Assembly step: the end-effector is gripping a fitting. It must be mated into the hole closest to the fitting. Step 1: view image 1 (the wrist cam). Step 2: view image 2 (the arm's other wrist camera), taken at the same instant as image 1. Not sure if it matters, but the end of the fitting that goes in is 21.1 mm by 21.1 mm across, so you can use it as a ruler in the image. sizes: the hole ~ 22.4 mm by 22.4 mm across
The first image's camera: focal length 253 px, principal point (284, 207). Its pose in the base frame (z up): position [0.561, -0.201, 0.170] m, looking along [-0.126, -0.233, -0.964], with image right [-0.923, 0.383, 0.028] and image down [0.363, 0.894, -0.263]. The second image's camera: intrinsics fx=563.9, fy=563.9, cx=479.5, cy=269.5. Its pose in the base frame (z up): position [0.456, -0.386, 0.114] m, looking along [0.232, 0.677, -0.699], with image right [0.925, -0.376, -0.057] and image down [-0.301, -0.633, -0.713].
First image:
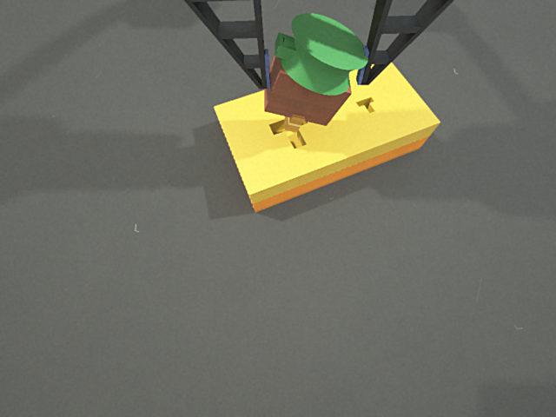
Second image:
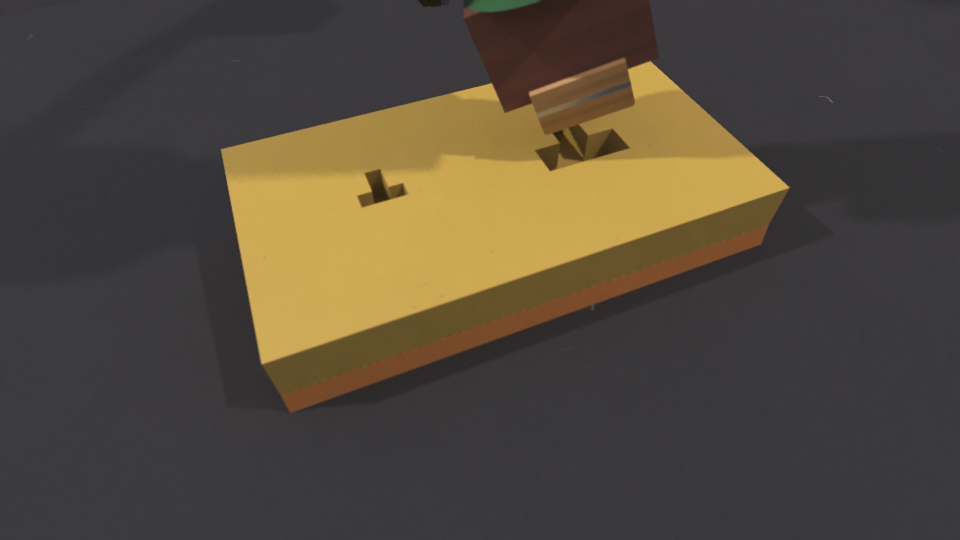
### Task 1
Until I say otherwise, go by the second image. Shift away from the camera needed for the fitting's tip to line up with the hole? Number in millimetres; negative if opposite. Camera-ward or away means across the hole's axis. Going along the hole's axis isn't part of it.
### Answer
0.9
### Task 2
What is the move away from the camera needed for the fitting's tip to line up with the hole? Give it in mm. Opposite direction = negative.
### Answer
0.9
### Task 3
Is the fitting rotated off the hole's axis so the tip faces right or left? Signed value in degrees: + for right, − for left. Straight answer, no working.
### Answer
21
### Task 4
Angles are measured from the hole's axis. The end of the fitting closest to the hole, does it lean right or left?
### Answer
It leans right.
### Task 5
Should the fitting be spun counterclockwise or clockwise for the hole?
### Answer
Counterclockwise
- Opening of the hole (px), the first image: (292, 132)
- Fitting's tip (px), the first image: (289, 116)
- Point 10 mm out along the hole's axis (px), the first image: (293, 120)
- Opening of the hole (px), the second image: (569, 133)
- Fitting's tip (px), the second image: (583, 95)
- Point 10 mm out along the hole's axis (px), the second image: (574, 99)
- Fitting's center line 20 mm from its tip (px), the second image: (560, 20)
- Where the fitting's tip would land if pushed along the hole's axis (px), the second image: (576, 136)
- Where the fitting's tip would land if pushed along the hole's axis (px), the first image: (289, 130)
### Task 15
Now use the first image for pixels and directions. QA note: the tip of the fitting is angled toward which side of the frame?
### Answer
Left
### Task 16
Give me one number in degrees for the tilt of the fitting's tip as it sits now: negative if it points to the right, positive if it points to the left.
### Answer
+22°
